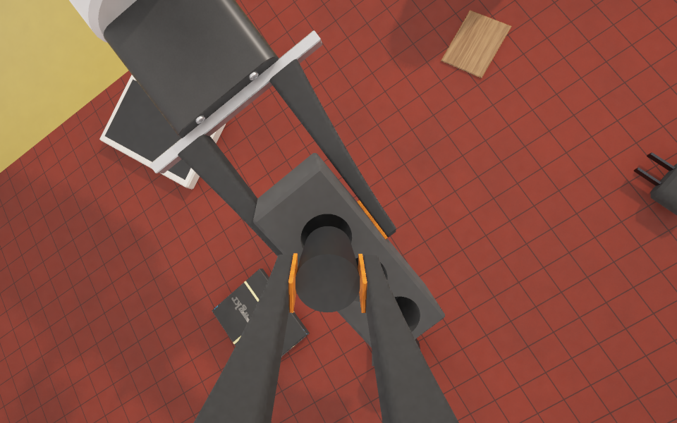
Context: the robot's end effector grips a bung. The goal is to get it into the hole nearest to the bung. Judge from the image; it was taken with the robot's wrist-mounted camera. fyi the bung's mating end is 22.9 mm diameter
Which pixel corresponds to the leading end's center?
(328, 247)

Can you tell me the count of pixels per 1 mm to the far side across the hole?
2.1

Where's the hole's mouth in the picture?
(326, 238)

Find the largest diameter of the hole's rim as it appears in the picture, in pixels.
52 px

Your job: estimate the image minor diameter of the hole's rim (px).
48 px

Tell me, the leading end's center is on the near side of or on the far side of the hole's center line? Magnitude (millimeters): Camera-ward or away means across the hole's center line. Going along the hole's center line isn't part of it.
Far side, 2.2 mm

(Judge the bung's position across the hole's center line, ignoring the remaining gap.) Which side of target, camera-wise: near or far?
Far.

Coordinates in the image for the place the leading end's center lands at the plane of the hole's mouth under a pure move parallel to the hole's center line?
(326, 243)

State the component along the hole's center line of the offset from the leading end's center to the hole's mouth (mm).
5.7 mm

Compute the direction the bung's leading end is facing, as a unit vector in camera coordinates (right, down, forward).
[-0.01, -0.33, 0.94]

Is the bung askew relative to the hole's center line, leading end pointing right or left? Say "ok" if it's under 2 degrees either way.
Right
